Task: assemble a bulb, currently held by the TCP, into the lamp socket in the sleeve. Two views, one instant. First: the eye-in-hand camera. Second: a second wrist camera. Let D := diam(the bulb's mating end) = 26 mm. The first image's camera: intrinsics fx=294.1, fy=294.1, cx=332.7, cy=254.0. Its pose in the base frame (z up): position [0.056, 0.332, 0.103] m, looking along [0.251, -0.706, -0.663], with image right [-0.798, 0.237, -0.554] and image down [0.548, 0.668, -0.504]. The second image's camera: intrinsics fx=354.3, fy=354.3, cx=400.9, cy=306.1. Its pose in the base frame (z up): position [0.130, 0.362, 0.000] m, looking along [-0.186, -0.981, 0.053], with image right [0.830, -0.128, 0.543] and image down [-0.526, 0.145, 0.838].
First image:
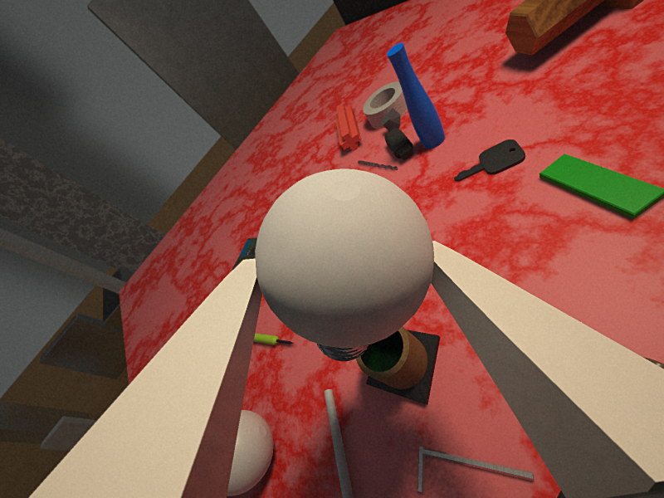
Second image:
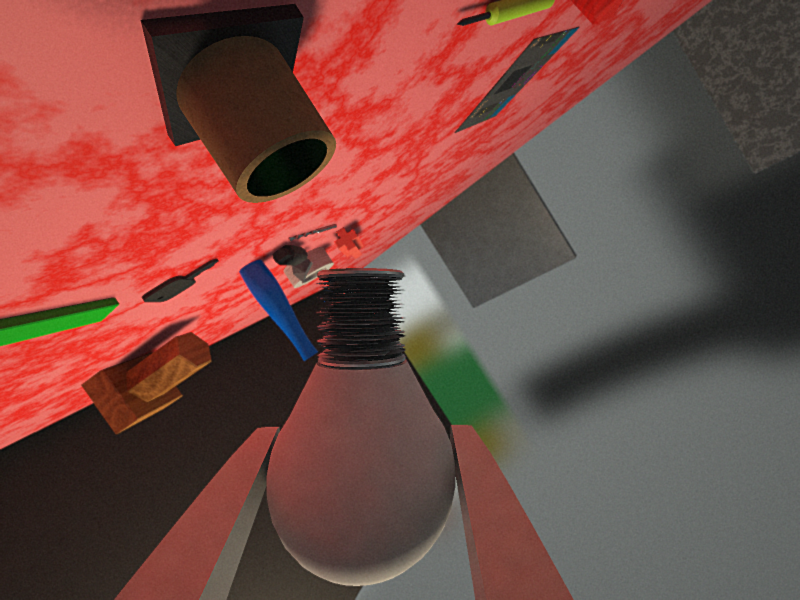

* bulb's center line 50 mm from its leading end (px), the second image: (363, 443)
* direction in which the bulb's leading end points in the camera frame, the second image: [-0.01, -1.00, -0.02]
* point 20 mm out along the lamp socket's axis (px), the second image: (325, 226)
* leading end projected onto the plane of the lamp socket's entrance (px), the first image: (379, 357)

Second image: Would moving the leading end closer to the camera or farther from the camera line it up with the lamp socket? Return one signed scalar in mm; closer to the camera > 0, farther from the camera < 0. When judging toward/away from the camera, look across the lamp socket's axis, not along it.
-5.4
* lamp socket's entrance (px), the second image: (288, 169)
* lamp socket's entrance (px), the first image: (380, 346)
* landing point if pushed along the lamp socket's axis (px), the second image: (288, 159)
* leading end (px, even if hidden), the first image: (343, 334)
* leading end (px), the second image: (361, 271)
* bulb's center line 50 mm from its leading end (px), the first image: (343, 272)
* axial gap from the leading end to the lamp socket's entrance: 37.6 mm

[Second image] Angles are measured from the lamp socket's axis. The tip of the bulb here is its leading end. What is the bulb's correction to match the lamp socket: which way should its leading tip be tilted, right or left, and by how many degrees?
Left, 32 degrees
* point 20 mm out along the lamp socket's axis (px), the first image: (363, 335)

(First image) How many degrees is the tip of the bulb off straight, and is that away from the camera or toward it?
25°, away from the camera

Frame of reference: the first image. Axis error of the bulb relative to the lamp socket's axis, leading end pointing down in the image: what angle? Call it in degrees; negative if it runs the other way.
+21

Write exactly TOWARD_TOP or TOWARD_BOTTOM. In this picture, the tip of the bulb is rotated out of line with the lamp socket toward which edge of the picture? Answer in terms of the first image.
TOWARD_BOTTOM
